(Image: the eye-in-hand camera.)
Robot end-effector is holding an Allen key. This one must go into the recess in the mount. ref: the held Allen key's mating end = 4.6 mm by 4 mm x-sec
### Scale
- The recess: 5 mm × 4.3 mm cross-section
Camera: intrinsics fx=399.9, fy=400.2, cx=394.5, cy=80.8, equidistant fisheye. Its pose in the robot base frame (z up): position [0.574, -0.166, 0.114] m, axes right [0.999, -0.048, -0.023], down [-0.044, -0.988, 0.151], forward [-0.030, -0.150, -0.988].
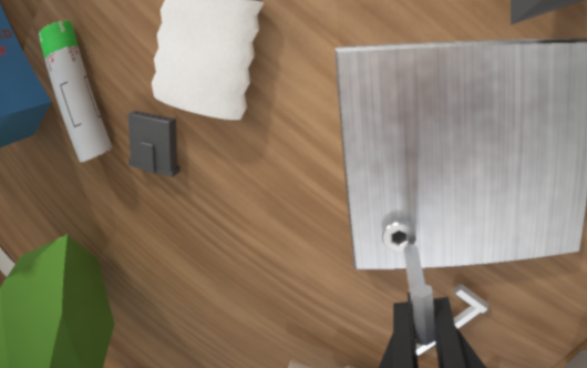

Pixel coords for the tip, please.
x=410, y=250
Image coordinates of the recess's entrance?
x=399, y=238
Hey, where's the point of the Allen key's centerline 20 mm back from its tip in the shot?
x=417, y=291
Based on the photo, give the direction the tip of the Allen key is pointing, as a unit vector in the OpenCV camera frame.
[-0.05, -0.14, 0.99]
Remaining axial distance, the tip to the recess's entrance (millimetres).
3 mm
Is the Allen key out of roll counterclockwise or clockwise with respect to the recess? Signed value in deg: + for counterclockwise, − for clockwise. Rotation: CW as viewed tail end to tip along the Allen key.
2
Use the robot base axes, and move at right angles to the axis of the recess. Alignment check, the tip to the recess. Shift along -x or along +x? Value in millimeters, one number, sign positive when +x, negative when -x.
-3
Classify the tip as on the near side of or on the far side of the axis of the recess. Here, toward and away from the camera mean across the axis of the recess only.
Far side
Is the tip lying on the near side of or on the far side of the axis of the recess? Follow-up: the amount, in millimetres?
2 mm to the far side
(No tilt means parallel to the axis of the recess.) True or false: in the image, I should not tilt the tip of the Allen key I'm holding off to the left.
True
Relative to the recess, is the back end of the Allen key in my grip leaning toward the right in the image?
Yes
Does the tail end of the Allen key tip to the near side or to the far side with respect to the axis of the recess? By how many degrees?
0°
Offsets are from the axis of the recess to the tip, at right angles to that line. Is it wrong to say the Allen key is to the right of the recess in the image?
No
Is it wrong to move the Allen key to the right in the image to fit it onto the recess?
Yes
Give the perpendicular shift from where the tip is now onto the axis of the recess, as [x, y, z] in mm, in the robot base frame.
[-3.2, 2.6, 0.0]
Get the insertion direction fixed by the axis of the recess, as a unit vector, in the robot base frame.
[0.00, 0.00, -1.00]
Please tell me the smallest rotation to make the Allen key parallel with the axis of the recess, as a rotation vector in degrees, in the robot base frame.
[0, -4, 0]
